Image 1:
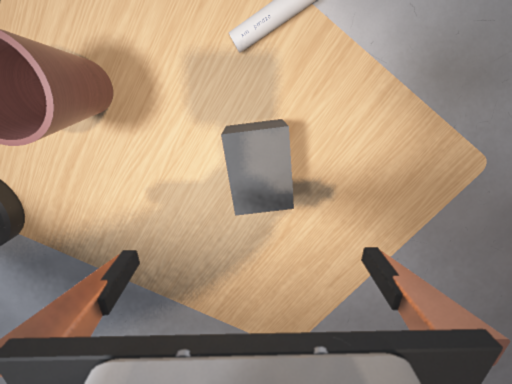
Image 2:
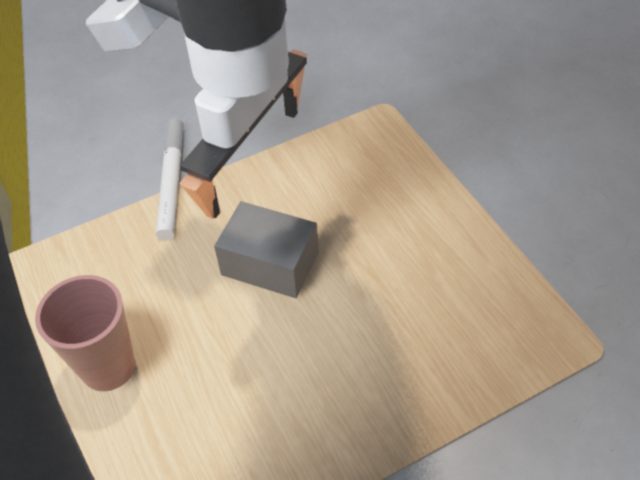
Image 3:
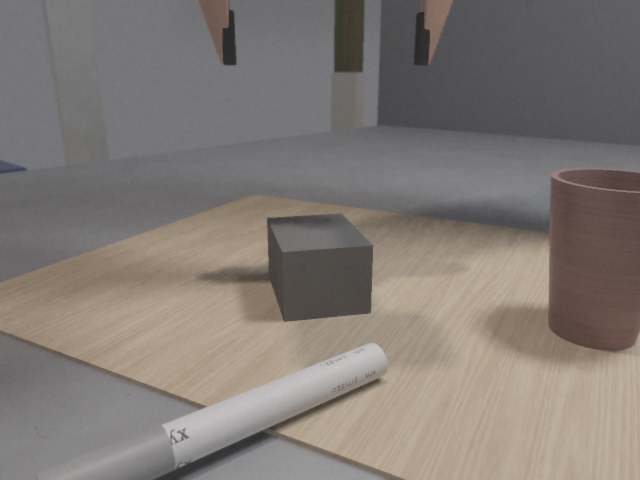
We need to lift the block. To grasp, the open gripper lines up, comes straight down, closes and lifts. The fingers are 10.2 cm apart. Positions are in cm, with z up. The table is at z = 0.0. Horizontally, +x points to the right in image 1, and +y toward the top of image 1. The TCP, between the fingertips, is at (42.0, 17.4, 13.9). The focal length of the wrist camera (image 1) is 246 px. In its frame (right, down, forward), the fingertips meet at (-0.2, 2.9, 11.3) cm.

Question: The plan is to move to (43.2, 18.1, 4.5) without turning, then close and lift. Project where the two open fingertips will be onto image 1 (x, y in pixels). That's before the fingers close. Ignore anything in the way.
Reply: (202, 173) and (330, 172)

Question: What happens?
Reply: The fingers miss it, and close on air.

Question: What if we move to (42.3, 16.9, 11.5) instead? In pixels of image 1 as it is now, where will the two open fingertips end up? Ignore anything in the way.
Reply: (164, 237) and (348, 235)

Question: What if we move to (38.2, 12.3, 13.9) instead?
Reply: (85, 334) and (275, 330)

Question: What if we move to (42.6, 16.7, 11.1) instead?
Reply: (173, 235) and (351, 233)

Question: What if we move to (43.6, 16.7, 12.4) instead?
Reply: (184, 249) and (378, 247)
